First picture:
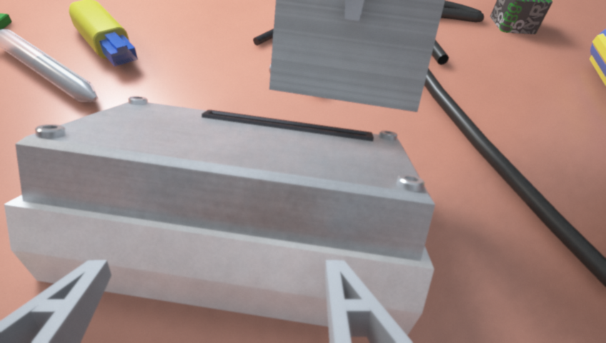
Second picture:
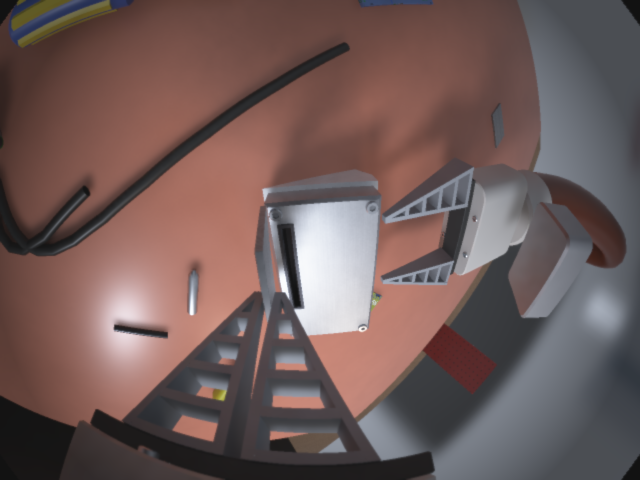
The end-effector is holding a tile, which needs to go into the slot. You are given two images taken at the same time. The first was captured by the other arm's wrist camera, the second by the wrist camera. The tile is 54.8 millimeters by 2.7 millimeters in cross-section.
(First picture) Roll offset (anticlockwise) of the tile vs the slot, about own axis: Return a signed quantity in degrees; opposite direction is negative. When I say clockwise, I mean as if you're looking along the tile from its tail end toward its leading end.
-4

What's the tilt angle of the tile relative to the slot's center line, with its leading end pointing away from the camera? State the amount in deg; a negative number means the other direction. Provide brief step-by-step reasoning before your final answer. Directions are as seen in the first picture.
If it were straight, the tile would be seen about 81° from end-on
It's seen about 75° from end-on
Its tail end leans 81 - 75 = 6° nearer to the camera, so its leading end points further from the camera
Final answer: 6

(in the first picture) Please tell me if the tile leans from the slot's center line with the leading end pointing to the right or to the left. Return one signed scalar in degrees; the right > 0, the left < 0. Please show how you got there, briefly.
Leading end at (342, 100)
20 mm back along its center line: (350, 44)
If it were straight, that would be at (350, 43)
The difference has a component of 0.3 px to the left
At about 2.86 px/mm, that's 0.3 / 2.86 = 0.1 mm
Its tail end leans asin(0.1 / 20) = 0° that way
Final answer: 0

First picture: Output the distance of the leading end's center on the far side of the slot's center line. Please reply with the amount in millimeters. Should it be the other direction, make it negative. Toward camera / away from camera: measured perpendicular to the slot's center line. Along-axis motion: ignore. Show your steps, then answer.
The first picture: leading end at (342, 100), slot at (288, 123)
The second picture: leading end at (268, 257), slot at (292, 272)
Let g be the gap along the axis, d the offset away from the first picture's camera, and s the offset to the right in the first picture
s ≈ 18.2 mm
In the first picture it looks 10.7 mm out along the axis: 0.97 g + 0.23 d - 0.01 s = 10.7
In the second picture it looks -11.9 mm across the axis (right is positive): -0.98 d - 0.18 s = -11.9
Solving: g = 9.1 mm, d = 8.8 mm
Final answer: 8.8

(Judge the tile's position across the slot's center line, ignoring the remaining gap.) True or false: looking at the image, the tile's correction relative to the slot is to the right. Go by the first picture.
False

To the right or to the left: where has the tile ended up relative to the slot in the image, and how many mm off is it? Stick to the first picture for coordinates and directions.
To the right, 18.2 mm
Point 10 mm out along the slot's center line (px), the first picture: (291, 95)
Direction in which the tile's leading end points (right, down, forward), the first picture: [-0.11, 0.89, 0.44]
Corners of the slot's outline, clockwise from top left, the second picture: (282, 229), (289, 228), (300, 306), (294, 307)
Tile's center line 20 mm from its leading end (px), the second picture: (268, 283)
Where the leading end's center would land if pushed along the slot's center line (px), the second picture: (270, 247)
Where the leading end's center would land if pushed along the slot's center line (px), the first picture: (338, 124)

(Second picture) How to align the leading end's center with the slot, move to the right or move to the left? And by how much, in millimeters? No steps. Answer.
Right, 13.2 mm

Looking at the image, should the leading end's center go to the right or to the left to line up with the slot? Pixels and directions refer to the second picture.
Right

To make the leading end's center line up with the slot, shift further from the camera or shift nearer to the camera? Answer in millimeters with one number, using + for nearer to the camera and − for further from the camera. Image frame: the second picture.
-15.3

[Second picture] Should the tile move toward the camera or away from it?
away
